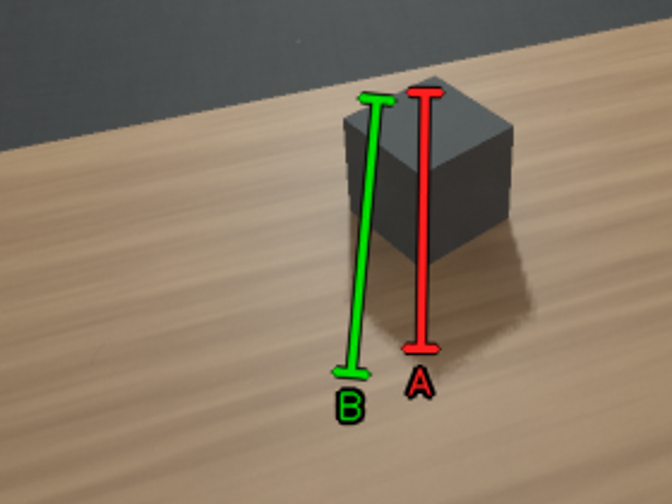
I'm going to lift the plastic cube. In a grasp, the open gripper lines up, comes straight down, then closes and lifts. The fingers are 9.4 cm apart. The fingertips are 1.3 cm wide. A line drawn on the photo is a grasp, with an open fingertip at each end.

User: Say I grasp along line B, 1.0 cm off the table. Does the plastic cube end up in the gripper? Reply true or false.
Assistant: false
